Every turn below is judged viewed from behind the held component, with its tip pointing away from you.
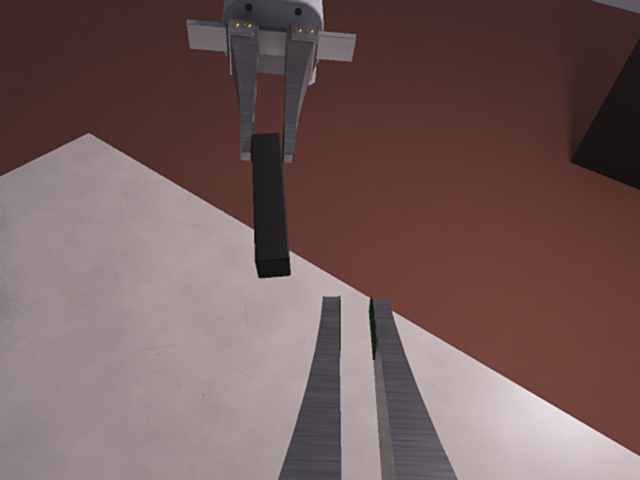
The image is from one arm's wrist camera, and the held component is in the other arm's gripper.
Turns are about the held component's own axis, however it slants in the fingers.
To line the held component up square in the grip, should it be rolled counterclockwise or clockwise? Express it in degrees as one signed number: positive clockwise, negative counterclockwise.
-6
